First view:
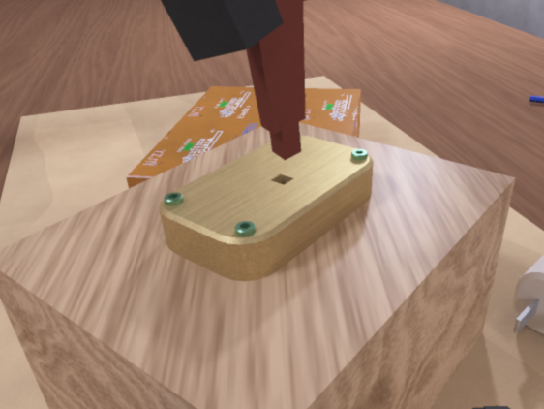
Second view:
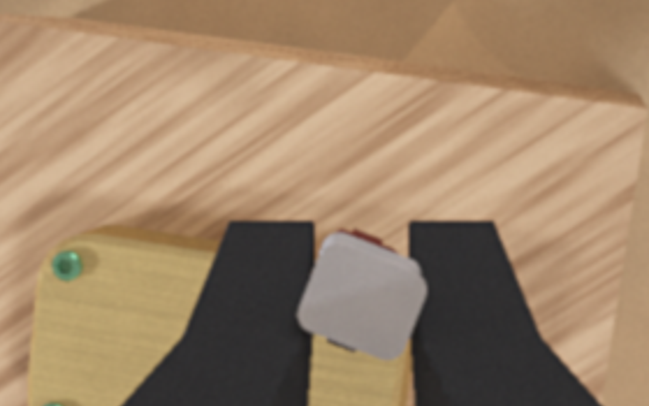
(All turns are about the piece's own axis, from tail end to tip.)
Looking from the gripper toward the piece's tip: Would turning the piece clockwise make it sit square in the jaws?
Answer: No

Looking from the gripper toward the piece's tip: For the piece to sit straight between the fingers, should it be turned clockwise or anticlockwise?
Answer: Anticlockwise

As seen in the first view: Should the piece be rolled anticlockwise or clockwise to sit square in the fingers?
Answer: Anticlockwise
